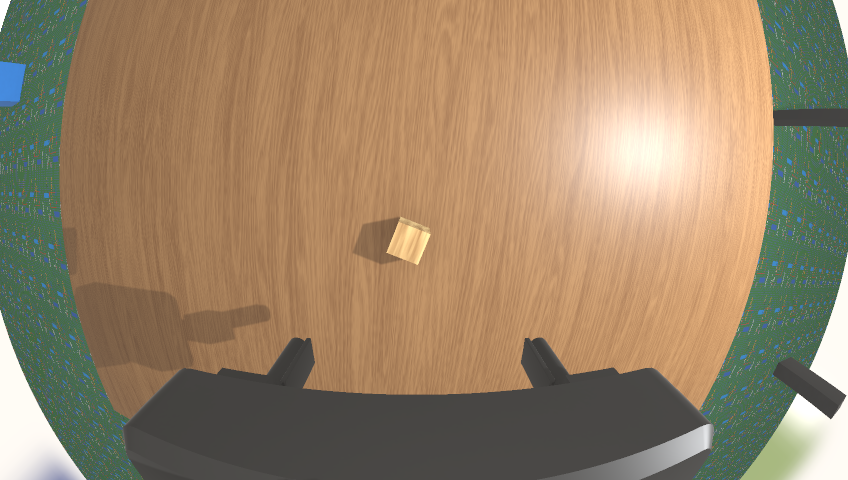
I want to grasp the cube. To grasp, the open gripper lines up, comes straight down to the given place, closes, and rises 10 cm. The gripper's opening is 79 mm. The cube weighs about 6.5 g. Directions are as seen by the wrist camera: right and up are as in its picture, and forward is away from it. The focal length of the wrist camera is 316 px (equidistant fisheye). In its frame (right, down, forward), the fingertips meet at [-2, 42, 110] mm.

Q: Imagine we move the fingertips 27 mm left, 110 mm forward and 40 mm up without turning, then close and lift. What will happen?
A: It's held firmly, and lifts cleanly.

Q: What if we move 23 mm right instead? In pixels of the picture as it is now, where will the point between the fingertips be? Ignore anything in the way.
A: [479, 353]

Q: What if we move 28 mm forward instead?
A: [419, 333]
